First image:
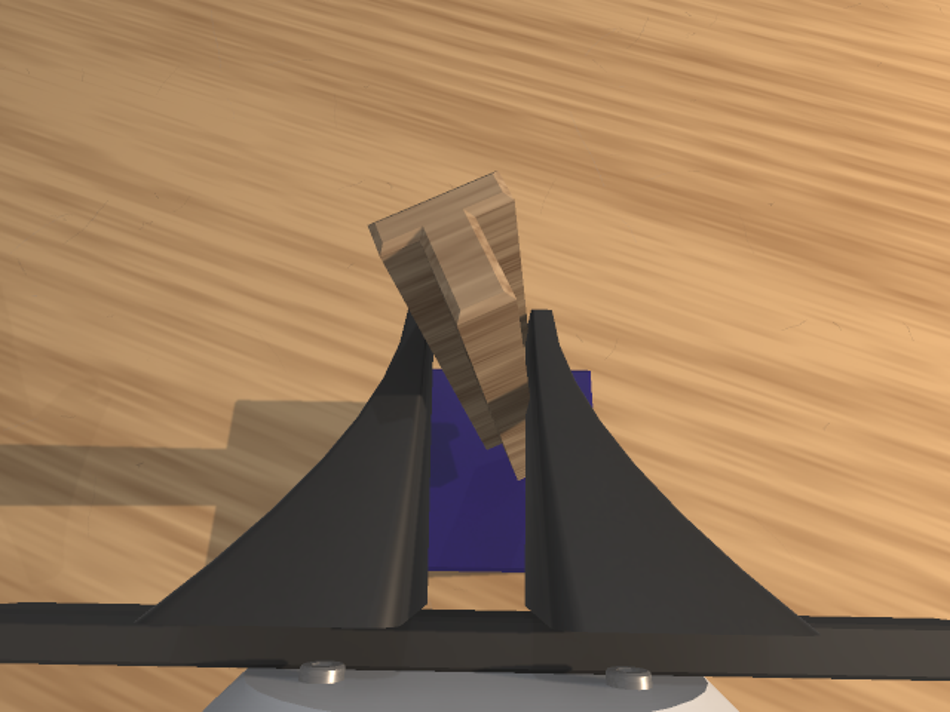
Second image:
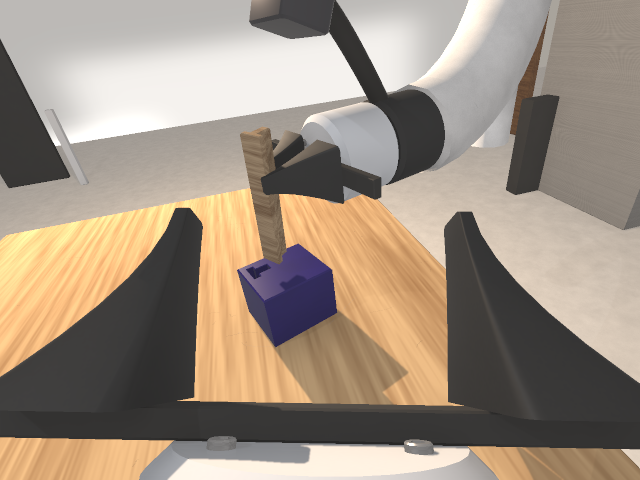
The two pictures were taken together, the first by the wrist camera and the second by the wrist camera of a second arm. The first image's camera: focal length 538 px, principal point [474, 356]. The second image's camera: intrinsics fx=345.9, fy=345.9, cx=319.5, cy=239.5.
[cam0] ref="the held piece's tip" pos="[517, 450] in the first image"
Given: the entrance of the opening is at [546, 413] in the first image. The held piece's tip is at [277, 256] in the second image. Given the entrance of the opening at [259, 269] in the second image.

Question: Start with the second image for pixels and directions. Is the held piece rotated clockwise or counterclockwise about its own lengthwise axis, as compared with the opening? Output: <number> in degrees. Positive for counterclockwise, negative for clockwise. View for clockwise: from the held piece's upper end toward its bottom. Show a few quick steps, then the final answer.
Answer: Across its bottom, its midline runs from [270, 253] to [284, 259]
Matched to the opening, that would run from [273, 251] to [281, 260]
So it's rolled about 23° counterclockwise
=> 23
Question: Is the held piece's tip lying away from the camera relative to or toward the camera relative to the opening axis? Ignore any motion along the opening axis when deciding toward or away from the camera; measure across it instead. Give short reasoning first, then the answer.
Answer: The second image: bottom at [277, 256], opening at [259, 269]
The first image: bottom at [517, 450], opening at [546, 413]
Let g be the gap along the axis, d the offset away from the second image's camera, and s the offset to the right in the second image
s ≈ 16.2 mm
In the second image it looks 6.8 mm out along the axis: 0.83 g + 0.56 d - 0.02 s = 6.8
In the first image it looks -2.9 mm across the axis (right is positive): 0.99 d + 0.12 s = -2.9
Solving: g = 11.9 mm, d = -4.9 mm
=> Toward
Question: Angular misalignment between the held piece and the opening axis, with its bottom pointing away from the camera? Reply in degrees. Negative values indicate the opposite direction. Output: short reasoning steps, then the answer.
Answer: Bottom at [277, 256]
50 mm back along its center line: [269, 202]
If it were straight, that would be at [265, 198]
The difference has a component of 3.6 px toward the camera
At about 0.57 px/mm, that's 3.6 / 0.57 = 6.3 mm
Its upper end leans asin(6.3 / 50) = 7° that way, so its bottom points away from the camera
=> 7
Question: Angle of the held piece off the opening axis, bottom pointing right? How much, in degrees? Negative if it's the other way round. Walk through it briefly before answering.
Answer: Bottom at [277, 256]
50 mm back along its center line: [269, 202]
If it were straight, that would be at [265, 198]
The difference has a component of 2.4 px right
At about 1.42 px/mm, that's 2.4 / 1.42 = 1.7 mm
Its upper end leans asin(1.7 / 50) = 2° that way, so its bottom points left
=> -2
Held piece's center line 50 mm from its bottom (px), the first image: [501, 395]
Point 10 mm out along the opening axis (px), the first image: [550, 404]
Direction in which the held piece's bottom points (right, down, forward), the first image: [0.13, 0.37, 0.92]
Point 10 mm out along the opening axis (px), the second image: [257, 259]
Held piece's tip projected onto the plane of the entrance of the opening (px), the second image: [280, 268]
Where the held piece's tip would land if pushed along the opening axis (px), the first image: [514, 458]
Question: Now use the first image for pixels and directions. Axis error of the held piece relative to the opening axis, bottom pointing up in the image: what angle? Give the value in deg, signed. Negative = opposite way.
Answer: -1
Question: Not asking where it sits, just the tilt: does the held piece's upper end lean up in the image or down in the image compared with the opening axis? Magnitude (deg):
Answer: Up, 1 degree
